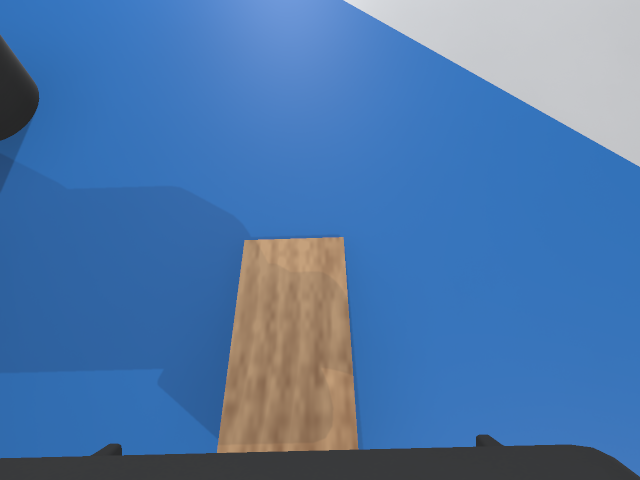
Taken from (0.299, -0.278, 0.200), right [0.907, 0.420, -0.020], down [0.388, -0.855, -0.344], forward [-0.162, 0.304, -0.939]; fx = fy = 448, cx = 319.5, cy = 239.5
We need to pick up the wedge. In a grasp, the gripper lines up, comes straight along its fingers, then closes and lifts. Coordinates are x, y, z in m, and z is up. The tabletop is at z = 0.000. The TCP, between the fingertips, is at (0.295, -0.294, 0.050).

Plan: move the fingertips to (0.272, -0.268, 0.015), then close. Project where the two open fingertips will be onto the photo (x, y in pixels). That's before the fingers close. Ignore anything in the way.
(147, 353) and (414, 346)

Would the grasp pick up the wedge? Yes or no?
Yes

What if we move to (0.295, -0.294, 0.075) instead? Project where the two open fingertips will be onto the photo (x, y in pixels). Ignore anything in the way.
(79, 461) and (507, 450)

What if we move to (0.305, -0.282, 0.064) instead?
(151, 430) and (537, 420)

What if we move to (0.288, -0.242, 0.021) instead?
(210, 308) and (477, 301)
